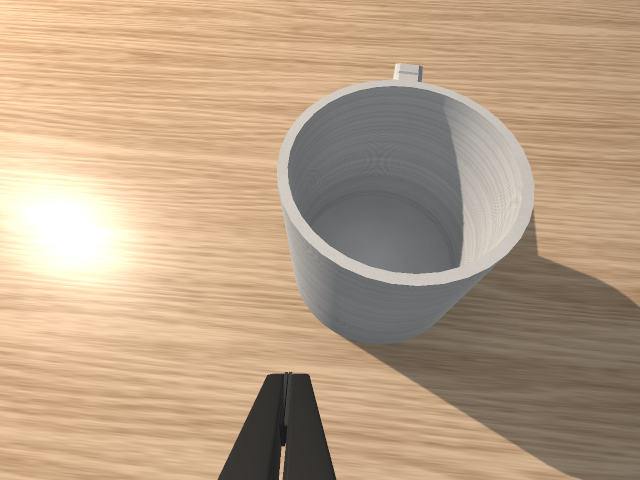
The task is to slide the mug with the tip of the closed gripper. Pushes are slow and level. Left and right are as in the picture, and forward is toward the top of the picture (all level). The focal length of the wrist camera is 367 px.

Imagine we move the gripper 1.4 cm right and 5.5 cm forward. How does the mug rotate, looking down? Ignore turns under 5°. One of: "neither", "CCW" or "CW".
CW

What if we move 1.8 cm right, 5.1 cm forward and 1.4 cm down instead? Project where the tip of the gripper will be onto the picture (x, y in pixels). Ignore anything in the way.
[341, 248]

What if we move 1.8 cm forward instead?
[291, 322]
